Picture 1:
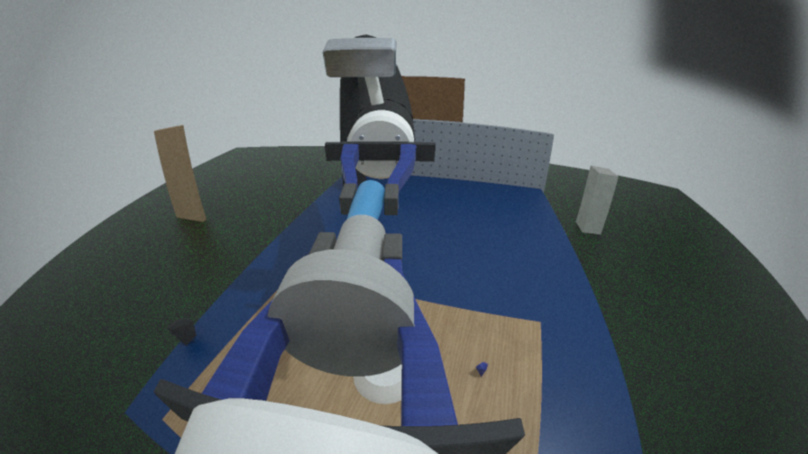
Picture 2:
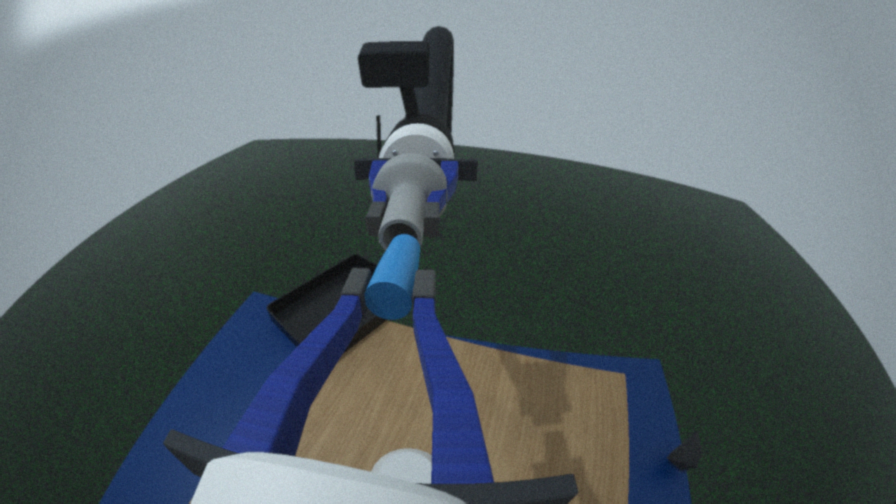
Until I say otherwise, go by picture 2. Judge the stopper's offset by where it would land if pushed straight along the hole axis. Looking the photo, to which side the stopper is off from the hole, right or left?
Right

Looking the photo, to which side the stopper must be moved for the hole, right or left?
Left

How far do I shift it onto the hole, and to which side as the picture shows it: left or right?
3.7 mm to the left

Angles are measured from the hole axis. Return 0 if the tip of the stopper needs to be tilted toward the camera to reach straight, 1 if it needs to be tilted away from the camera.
0

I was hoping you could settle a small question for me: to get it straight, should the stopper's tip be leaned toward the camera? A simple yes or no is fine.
Yes

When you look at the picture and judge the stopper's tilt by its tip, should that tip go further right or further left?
The tip should go further left.

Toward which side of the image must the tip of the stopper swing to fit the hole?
Left

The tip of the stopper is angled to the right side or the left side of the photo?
It is angled to the right side.
